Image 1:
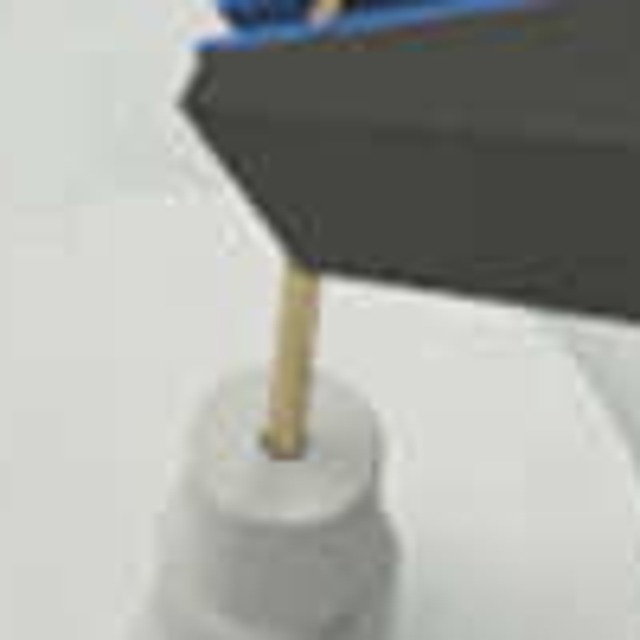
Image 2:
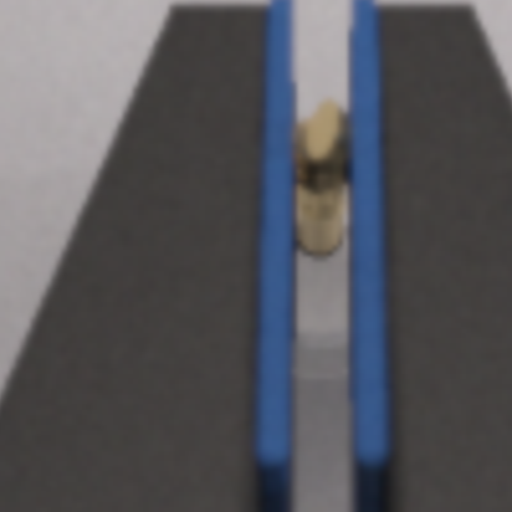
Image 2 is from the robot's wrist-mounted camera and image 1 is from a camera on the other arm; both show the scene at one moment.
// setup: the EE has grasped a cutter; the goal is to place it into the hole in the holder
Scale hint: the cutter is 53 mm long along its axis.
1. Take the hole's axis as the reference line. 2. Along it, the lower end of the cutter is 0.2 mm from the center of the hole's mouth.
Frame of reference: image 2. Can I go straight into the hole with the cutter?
Yes. It's lined up and straight, so push it straight in.
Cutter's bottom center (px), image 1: [285, 439]
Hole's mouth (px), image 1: [284, 441]
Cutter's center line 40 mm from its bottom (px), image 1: [320, 101]
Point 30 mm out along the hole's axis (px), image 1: [305, 193]
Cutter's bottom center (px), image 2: [320, 232]
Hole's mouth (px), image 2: [319, 232]
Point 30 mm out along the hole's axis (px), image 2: [319, 178]
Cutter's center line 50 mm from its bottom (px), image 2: [322, 138]
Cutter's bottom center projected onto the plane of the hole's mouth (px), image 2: [320, 232]
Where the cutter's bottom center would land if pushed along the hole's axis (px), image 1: [285, 440]
